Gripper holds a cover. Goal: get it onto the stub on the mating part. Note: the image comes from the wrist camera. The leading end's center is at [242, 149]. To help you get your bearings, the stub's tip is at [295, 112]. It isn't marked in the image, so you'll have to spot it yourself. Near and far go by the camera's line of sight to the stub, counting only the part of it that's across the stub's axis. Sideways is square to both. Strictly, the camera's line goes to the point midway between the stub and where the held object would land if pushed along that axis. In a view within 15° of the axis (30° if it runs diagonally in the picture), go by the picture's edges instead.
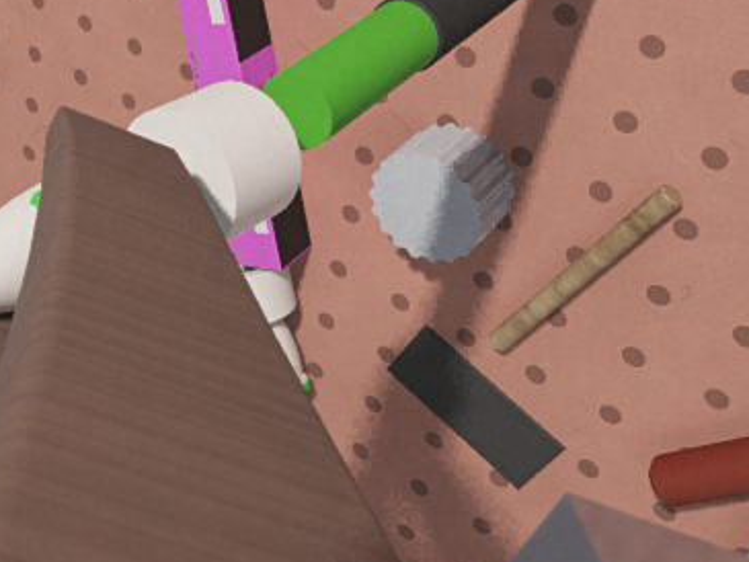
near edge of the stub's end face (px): [322, 93]
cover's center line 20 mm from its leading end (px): [156, 191]
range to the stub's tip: 20.2 cm
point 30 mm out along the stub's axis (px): [183, 191]
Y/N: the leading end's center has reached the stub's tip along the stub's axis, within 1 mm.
no
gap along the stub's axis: 13.2 mm
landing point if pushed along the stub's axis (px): [289, 117]
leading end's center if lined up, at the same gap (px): [249, 145]
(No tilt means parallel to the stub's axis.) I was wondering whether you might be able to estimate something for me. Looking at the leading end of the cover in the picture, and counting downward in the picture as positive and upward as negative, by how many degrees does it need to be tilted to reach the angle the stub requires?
-6°
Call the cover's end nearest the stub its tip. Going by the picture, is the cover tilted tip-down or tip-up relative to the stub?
tip-down
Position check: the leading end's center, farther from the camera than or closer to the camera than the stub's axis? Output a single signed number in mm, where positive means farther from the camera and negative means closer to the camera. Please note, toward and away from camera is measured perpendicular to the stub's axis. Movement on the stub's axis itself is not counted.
+1.6
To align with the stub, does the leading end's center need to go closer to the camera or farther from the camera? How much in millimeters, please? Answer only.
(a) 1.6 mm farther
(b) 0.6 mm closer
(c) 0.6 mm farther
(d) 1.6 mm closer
d
